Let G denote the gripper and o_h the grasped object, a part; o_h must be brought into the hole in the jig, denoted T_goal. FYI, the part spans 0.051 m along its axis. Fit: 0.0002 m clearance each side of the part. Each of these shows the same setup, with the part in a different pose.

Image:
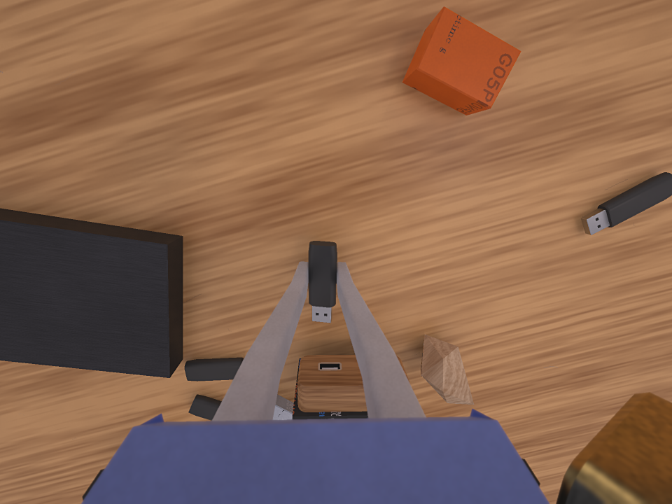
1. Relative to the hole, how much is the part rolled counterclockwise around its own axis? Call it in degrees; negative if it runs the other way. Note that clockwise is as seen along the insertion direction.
-10

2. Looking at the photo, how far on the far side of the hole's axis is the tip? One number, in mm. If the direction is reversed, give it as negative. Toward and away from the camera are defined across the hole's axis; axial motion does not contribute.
11.1

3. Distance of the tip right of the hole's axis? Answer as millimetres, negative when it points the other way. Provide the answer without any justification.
-5.3

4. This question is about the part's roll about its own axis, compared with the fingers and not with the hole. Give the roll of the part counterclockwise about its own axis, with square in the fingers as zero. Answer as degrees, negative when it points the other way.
-10

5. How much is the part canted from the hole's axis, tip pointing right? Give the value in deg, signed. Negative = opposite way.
0

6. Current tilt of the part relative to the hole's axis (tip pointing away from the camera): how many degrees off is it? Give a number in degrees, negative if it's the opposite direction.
2

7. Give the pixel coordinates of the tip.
(322, 320)

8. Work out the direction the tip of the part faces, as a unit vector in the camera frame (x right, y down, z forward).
[-0.03, 0.93, 0.36]

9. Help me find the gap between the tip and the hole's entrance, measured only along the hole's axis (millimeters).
25.8

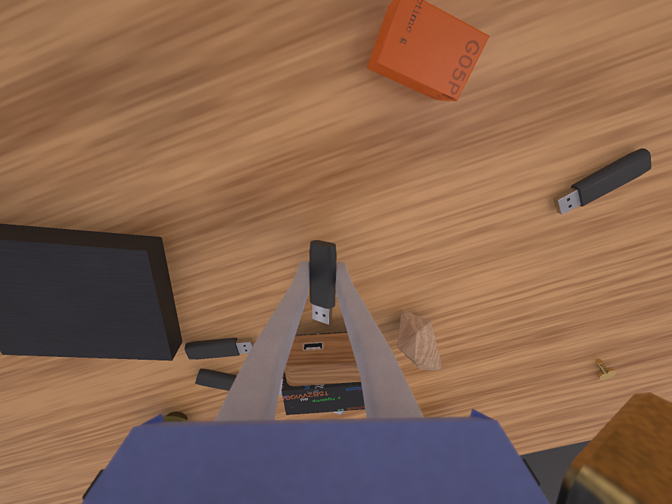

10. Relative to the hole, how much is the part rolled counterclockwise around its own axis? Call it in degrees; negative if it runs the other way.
-31

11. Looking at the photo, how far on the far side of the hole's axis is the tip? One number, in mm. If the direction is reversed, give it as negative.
-4.8

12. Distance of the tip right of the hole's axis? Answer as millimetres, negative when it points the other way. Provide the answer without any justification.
7.2

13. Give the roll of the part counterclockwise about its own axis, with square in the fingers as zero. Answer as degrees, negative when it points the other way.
-30

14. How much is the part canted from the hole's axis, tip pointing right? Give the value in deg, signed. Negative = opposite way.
-4

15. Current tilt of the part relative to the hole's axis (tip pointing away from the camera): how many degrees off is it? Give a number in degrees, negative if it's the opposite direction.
-8

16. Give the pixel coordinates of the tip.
(322, 320)

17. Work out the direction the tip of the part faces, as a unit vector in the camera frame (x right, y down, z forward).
[-0.03, 0.93, 0.36]

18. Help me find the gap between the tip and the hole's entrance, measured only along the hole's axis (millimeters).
27.5

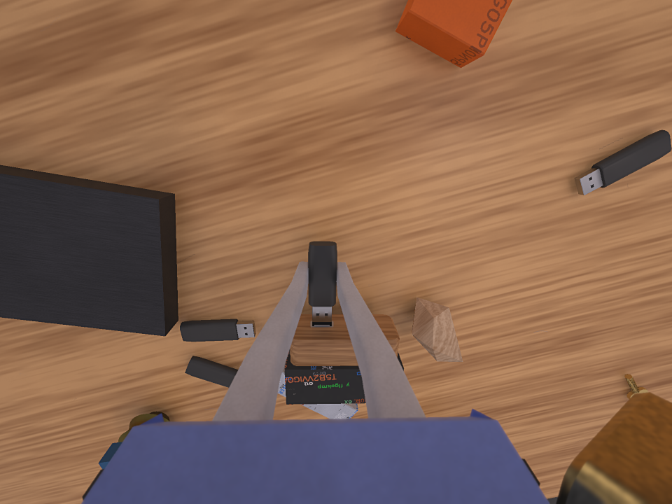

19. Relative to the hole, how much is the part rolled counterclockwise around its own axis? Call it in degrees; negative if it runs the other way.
0

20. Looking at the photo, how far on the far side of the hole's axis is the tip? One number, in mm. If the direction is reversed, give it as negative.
0.0

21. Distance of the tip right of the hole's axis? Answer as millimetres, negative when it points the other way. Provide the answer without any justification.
0.0

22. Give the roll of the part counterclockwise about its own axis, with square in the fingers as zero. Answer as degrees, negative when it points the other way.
0

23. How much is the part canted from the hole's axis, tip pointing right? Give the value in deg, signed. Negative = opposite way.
0

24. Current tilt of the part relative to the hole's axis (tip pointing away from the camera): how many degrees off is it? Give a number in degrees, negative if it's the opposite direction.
0

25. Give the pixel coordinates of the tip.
(322, 320)

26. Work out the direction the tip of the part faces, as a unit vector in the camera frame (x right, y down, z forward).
[-0.03, 0.93, 0.36]

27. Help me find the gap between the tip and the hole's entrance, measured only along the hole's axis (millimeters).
2.8

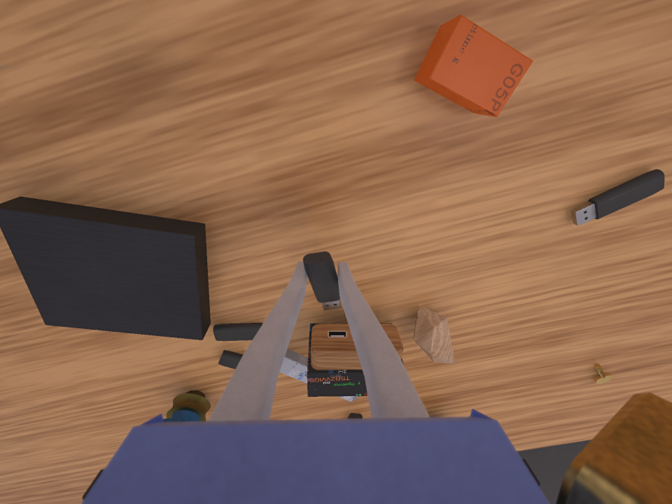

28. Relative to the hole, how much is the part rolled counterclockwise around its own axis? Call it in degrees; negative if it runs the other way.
0

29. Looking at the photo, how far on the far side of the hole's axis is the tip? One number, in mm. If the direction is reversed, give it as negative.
-3.0

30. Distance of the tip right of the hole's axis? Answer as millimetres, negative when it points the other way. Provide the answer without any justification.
-4.3

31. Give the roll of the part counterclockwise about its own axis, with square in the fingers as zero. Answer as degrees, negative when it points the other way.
2

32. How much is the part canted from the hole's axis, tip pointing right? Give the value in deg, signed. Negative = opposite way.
11

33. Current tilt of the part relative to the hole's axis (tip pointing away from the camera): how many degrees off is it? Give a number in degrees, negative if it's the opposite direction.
18

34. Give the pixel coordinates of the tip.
(332, 306)

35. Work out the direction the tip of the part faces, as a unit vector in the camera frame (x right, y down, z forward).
[0.16, 0.66, 0.73]

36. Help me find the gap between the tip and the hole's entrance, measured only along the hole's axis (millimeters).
29.1

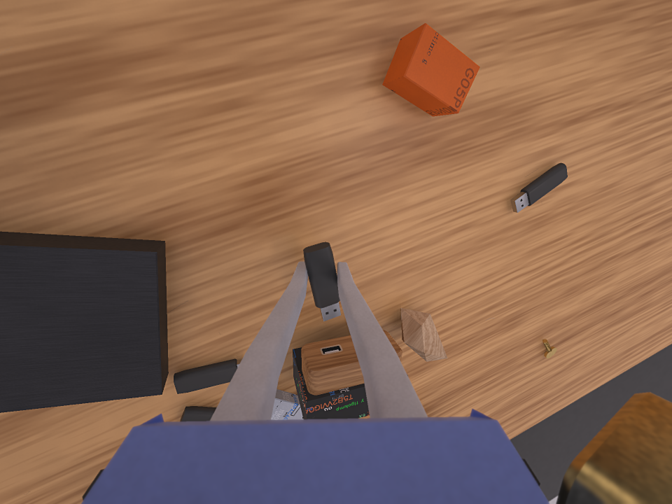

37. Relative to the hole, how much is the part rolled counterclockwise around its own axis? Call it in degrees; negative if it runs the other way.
1

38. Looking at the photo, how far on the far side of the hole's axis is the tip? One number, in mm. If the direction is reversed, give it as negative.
1.8

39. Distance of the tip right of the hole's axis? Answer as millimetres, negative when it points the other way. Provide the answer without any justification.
-0.5

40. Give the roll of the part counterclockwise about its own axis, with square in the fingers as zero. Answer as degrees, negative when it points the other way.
18

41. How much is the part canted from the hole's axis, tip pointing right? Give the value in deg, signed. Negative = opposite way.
10

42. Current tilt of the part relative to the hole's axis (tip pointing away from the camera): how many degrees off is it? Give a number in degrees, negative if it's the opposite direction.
8

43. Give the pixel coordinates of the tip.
(331, 316)

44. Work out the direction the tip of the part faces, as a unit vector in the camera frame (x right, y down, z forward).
[0.15, 0.86, 0.48]

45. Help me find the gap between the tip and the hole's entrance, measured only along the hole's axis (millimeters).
24.9

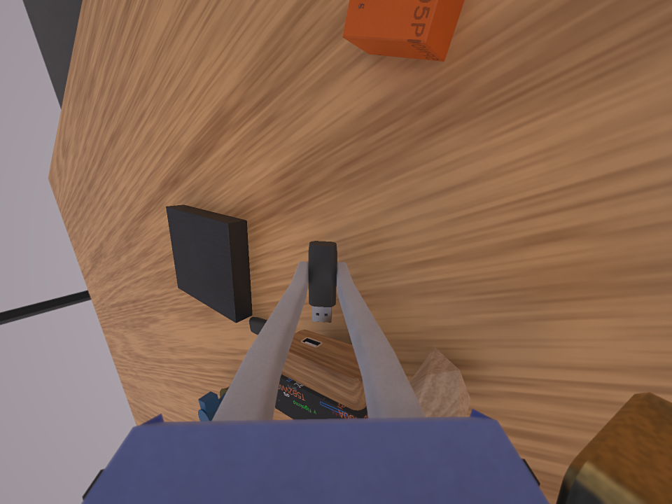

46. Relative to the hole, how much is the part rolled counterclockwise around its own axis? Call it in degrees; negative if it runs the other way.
33

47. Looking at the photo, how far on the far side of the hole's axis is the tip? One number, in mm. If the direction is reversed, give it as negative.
-2.7

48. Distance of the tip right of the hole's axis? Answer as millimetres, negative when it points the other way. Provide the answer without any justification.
8.1

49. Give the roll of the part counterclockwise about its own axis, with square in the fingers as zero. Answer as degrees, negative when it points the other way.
-6

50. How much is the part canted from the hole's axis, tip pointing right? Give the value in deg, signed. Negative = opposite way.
-5

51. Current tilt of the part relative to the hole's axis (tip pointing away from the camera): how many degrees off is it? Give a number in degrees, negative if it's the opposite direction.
9

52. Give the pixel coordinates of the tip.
(322, 320)

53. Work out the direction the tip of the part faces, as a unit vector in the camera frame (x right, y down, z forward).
[-0.03, 0.93, 0.36]

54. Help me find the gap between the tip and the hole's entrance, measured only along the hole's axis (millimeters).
15.7

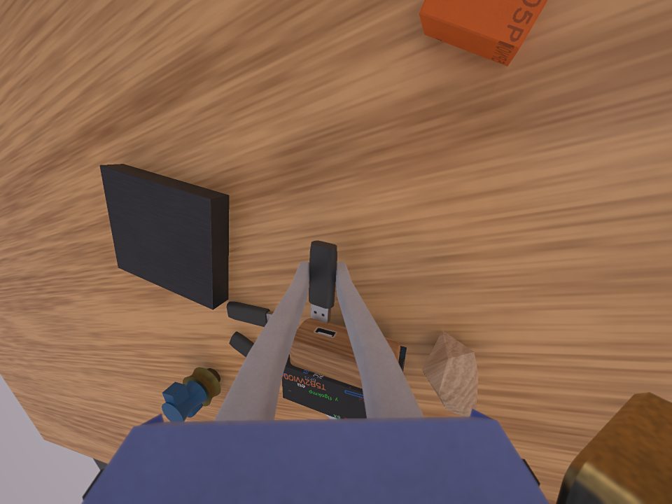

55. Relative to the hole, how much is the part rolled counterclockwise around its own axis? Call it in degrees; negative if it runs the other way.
-4

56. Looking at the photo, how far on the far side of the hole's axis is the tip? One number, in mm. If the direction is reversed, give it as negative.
1.5

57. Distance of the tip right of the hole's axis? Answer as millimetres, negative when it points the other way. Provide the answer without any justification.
-3.2

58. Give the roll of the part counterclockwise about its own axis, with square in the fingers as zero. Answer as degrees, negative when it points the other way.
-28

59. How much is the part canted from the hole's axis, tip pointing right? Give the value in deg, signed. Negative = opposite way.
-2

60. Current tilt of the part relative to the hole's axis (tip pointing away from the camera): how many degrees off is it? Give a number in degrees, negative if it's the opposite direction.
2

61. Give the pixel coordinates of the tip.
(320, 319)

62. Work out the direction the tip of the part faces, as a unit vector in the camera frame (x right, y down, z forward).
[-0.06, 0.91, 0.40]

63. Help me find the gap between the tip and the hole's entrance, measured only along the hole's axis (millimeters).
8.8

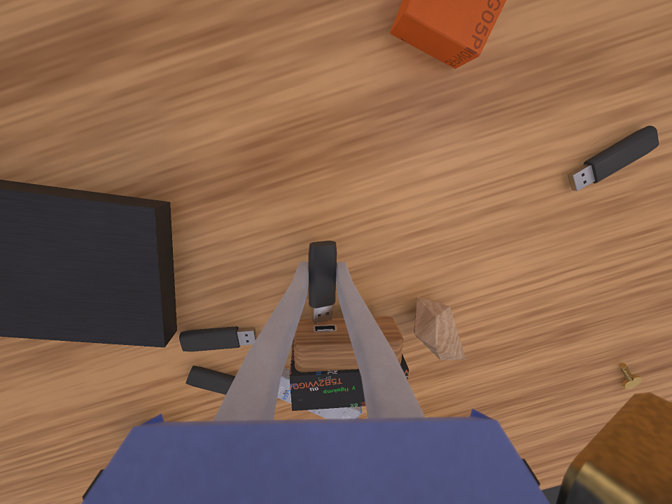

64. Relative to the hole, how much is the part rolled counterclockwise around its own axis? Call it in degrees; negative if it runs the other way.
18

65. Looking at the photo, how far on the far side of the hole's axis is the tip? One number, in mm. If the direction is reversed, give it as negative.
1.9

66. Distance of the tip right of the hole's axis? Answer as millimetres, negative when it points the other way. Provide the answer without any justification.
-1.8

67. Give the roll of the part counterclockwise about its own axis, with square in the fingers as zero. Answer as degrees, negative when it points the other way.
20

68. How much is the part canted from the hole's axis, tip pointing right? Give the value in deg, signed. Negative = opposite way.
-1

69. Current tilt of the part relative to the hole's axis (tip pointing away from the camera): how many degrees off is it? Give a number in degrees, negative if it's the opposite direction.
0

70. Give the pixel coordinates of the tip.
(322, 320)

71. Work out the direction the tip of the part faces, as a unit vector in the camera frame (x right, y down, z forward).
[-0.03, 0.93, 0.36]

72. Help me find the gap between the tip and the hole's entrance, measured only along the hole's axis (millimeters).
4.6
